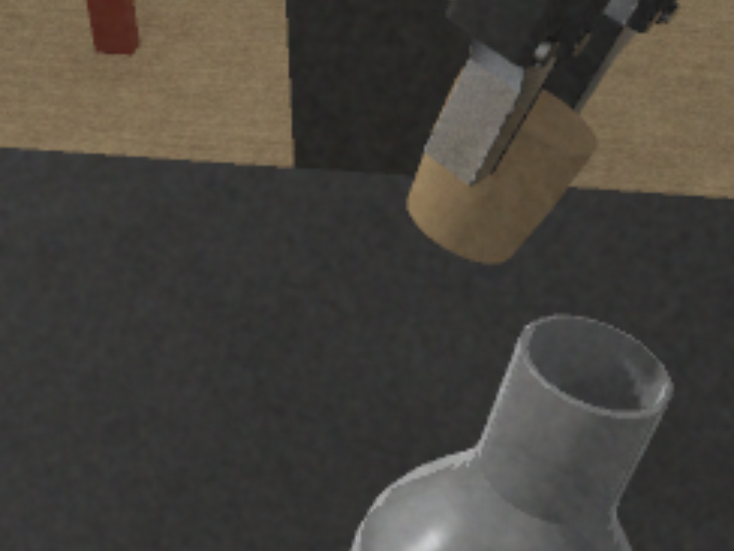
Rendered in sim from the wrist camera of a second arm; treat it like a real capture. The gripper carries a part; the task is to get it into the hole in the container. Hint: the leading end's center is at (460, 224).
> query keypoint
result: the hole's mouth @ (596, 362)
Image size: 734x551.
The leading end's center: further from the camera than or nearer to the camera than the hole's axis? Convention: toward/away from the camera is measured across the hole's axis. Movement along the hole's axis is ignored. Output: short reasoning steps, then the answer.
Leading end at (460, 224), hole at (596, 362)
Gap along the axis ≈ 11.3 mm
Pushed straight in, it lands at (446, 270)
Its miss has a component of 33.6 px further from the camera
Scale that way ≈ 2.6 px/mm
Offset = 33.6 / 2.6 = 12.9 mm
So: Further
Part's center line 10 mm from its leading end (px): (483, 186)
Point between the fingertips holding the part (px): (500, 142)
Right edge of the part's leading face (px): (511, 254)
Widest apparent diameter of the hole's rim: 148 px
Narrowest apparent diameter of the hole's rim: 79 px
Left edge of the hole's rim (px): (527, 336)
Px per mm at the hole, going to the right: 5.2
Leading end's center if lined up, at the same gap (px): (616, 316)
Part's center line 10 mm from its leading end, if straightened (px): (473, 182)
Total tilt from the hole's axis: 12°
